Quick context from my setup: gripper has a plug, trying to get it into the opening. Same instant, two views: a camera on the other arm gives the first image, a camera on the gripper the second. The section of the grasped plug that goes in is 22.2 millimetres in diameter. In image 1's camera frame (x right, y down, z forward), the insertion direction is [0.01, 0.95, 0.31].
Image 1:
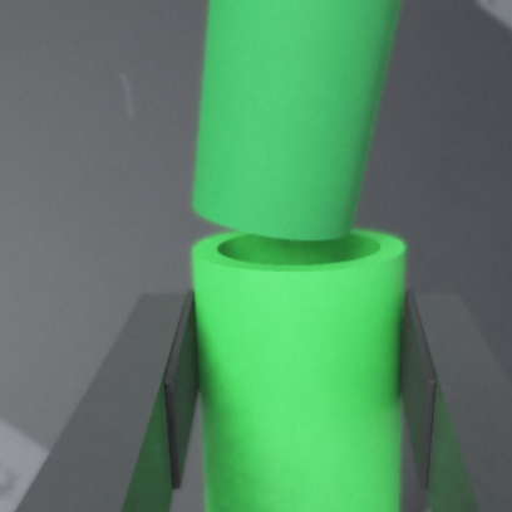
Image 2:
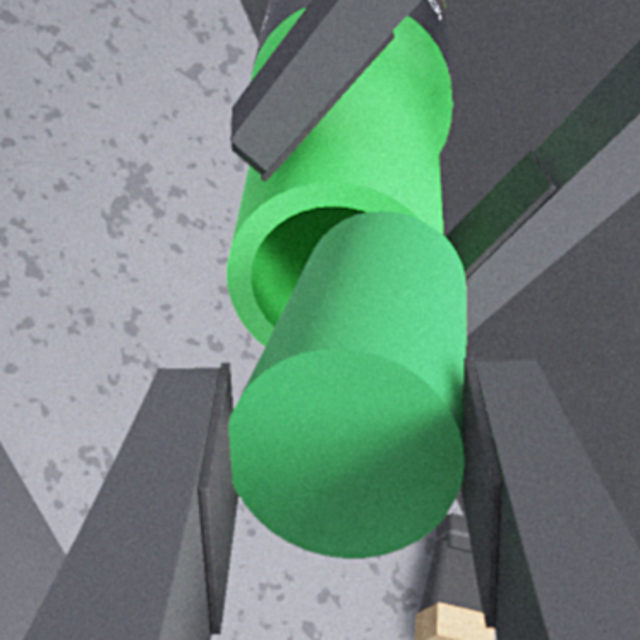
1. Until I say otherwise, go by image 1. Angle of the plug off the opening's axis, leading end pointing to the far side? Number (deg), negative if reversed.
4
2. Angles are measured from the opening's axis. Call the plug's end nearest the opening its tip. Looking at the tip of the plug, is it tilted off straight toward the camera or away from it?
Away
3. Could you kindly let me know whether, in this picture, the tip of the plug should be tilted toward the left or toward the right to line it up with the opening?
The tip should be tilted toward the right.
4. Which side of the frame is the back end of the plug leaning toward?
Right
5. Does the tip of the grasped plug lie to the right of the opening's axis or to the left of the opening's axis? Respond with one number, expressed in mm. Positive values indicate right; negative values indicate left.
-3
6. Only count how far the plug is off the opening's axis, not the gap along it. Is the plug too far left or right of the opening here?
left
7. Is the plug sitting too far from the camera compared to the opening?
No
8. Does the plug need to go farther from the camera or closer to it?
Farther from the camera, by 6 mm.
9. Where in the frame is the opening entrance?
(298, 246)
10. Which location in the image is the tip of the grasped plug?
(272, 215)
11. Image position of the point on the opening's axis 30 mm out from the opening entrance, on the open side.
(295, 15)
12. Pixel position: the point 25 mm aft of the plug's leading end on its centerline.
(303, 12)
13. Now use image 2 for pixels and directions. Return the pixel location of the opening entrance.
(335, 281)
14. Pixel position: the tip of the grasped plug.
(384, 288)
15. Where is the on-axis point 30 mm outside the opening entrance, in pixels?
(323, 417)
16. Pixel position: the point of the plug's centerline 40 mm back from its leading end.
(349, 437)
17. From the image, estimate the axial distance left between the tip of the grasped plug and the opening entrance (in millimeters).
5 mm
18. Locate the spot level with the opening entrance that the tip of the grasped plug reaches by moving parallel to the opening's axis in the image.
(385, 267)
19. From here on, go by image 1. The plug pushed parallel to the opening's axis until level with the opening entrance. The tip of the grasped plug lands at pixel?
(273, 256)
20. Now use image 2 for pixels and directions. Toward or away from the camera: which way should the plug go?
Away from the camera
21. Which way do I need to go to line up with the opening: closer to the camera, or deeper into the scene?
Deeper into the scene.
